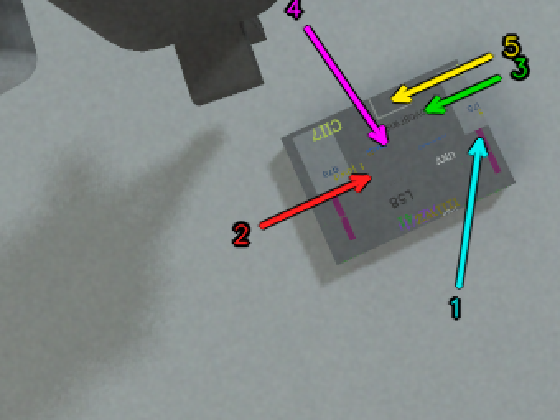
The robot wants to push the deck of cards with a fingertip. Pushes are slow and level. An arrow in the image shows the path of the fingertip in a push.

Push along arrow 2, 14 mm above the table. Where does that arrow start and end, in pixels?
From [262, 225] to [367, 178]

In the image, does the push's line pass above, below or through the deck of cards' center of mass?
Through it

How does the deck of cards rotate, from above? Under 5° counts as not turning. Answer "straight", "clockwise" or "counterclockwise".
straight
